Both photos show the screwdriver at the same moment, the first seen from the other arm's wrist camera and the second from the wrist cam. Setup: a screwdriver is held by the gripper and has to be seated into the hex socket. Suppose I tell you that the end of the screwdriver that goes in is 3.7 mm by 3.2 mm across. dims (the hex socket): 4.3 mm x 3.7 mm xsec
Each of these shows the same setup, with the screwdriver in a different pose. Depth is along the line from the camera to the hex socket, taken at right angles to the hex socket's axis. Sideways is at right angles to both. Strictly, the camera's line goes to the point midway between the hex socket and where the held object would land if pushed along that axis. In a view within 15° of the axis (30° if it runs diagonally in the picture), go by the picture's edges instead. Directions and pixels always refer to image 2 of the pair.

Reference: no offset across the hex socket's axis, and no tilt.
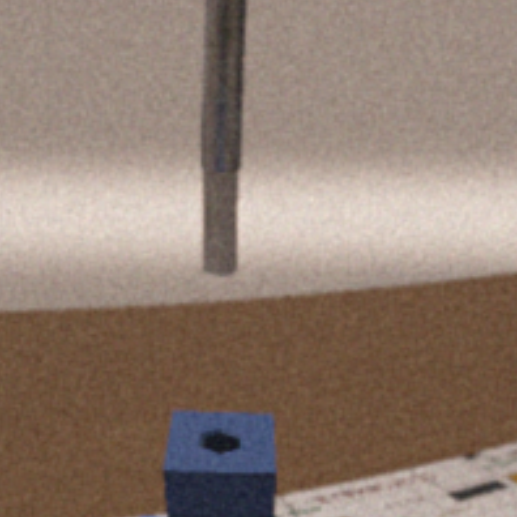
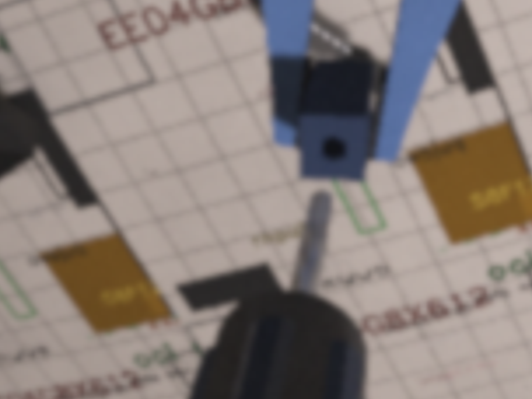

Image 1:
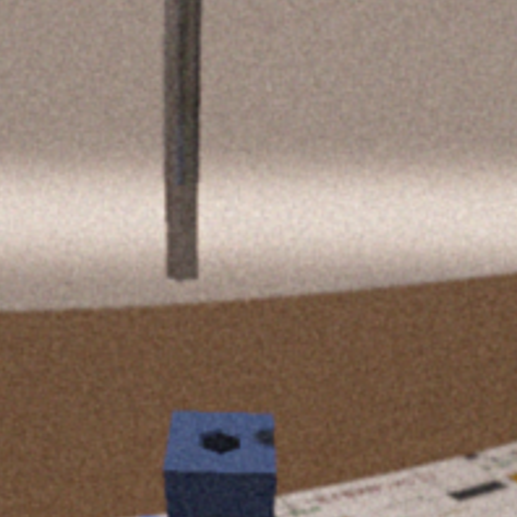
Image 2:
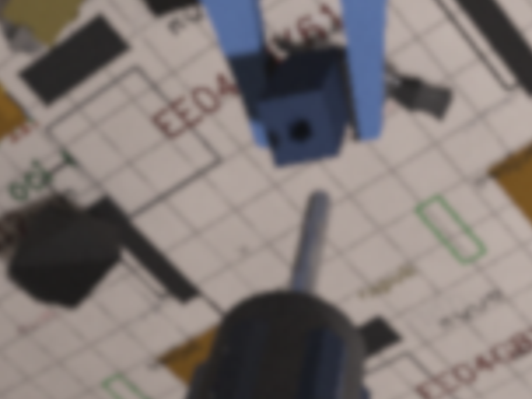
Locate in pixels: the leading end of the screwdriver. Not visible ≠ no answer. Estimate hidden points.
x=320, y=199

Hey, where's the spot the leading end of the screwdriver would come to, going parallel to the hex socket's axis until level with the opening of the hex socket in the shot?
x=332, y=161

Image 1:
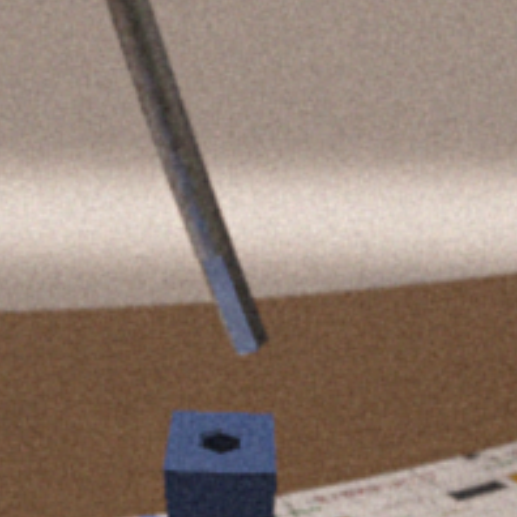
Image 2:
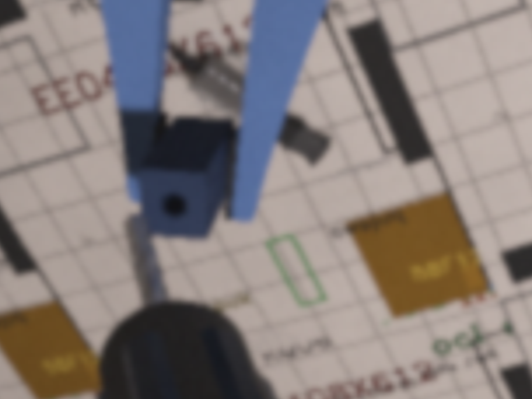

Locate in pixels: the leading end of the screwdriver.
x=135, y=223

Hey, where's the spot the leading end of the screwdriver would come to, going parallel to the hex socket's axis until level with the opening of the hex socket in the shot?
x=153, y=193

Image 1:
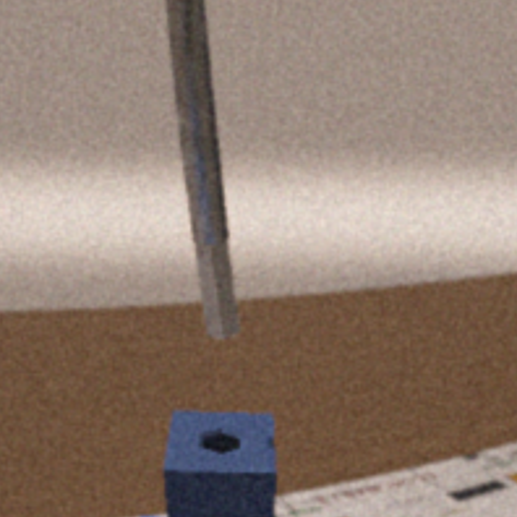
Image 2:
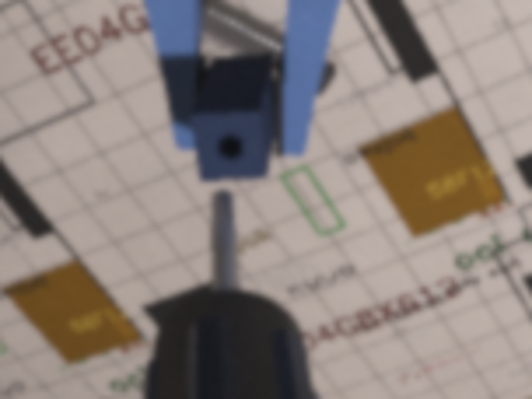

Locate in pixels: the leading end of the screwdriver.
x=222, y=198

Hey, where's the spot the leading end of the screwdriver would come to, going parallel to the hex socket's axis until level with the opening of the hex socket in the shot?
x=230, y=168
